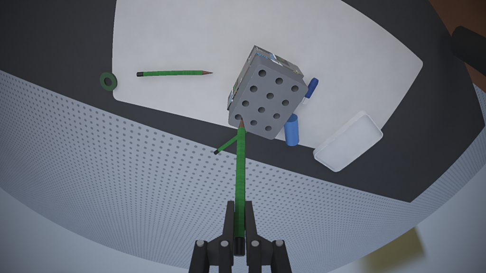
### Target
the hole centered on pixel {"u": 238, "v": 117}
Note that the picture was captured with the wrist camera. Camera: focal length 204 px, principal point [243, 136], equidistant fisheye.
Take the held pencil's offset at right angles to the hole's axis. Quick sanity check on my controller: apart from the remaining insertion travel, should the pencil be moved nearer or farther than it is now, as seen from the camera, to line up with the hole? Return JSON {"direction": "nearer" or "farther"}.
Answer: {"direction": "farther"}

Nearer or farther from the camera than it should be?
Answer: nearer

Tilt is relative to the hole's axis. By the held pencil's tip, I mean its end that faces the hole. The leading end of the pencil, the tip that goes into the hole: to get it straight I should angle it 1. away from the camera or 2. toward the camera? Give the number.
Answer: 1

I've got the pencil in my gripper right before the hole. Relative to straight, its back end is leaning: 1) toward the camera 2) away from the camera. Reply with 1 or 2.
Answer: 2

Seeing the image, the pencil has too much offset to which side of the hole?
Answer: The right
